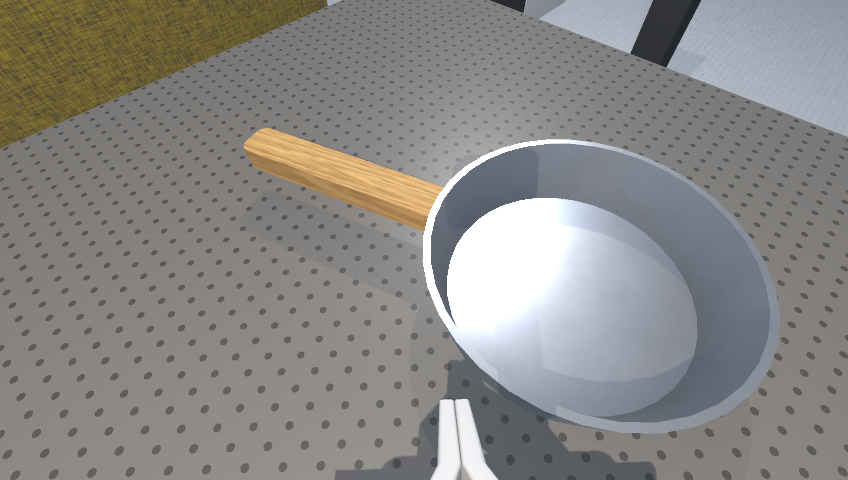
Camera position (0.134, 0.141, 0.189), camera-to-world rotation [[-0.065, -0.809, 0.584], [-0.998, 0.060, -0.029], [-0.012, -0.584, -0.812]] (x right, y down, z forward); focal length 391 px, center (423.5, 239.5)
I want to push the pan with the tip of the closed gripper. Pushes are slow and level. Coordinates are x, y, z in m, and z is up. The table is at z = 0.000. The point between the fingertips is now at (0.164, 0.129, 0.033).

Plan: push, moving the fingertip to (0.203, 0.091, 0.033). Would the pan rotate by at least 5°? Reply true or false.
false
